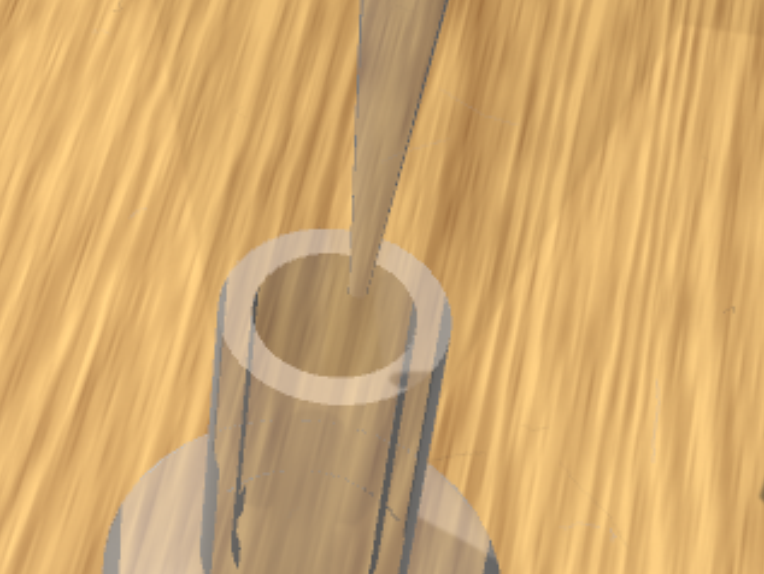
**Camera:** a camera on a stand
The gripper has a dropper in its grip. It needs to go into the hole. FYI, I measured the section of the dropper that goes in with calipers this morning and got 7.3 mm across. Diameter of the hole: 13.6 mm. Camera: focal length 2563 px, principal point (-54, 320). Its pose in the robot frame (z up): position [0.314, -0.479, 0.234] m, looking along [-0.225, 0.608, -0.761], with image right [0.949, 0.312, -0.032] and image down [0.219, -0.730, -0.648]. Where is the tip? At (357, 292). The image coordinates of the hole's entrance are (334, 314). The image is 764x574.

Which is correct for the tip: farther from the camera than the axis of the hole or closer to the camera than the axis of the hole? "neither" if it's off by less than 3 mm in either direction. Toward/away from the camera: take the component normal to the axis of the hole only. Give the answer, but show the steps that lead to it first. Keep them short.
Tip at (357, 292), hole at (334, 314)
Gap along the axis ≈ 8.4 mm
Pushed straight in, it lands at (348, 359)
Its miss has a component of 43.5 px closer to the camera
Scale that way ≈ 9.27 px/mm
Offset = 43.5 / 9.27 = 4.7 mm
Answer: closer
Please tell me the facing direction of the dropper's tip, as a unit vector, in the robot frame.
[0.01, -0.19, -0.98]
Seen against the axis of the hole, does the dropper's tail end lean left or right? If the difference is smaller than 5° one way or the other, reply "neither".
neither
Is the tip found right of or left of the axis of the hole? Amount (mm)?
right, 1.6 mm
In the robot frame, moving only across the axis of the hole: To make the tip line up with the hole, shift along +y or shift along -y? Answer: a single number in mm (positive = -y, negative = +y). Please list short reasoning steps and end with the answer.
Move right ≈ -1.6 mm, along [0.99, 0.12, 0.00]
Move farther from the camera ≈ 4.7 mm, along [-0.12, 0.99, 0.00]
y: -1.6 × 0.12 + 4.7 × 0.99 = 4.5 mm
Answer: -4.5
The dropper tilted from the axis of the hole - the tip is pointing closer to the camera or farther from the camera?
closer
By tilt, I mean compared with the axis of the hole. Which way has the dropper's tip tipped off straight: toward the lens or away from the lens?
Toward the lens, by 11°.
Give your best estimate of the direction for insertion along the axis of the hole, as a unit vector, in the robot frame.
[0.00, 0.00, -1.00]
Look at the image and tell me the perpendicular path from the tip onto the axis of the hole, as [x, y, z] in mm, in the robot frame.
[-2.2, 4.5, 0.0]
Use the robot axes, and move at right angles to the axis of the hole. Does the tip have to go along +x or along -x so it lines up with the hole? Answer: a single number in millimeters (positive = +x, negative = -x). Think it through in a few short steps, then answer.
Move right ≈ -1.6 mm, along [0.99, 0.12, 0.00]
Move farther from the camera ≈ 4.7 mm, along [-0.12, 0.99, 0.00]
x: -1.6 × 0.99 + 4.7 × -0.12 = -2.1 mm
Answer: -2.1
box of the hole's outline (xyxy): [252, 253, 416, 377]
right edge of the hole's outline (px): (416, 324)
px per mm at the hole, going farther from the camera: 9.1
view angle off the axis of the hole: 41°
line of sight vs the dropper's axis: 52°
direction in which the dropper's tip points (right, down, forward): [-0.02, 0.78, 0.63]
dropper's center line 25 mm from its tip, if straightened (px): (389, 62)
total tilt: 11°
